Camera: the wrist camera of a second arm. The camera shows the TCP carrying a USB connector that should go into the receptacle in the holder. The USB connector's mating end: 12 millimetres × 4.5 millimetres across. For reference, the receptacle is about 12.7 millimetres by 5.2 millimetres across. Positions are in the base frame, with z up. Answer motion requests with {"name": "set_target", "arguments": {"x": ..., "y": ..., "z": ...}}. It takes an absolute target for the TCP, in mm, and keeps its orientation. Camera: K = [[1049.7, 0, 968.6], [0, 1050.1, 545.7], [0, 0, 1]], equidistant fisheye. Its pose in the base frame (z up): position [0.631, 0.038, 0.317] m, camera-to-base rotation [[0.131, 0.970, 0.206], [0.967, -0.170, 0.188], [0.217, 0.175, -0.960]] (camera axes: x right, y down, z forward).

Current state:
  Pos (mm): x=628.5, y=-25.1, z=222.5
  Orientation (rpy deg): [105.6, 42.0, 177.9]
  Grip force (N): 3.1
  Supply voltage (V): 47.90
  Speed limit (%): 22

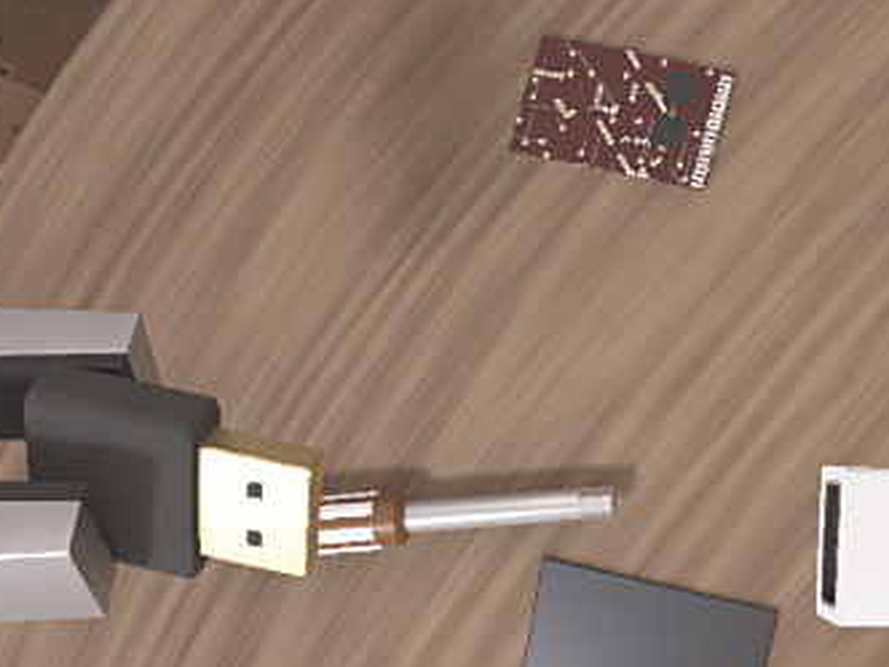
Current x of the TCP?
628.5

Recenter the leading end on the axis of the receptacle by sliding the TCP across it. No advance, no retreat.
{"name": "set_target", "arguments": {"x": 630.7, "y": -26.0, "z": 220.7}}

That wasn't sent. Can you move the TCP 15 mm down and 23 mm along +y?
{"name": "set_target", "arguments": {"x": 628.5, "y": -2.1, "z": 207.5}}
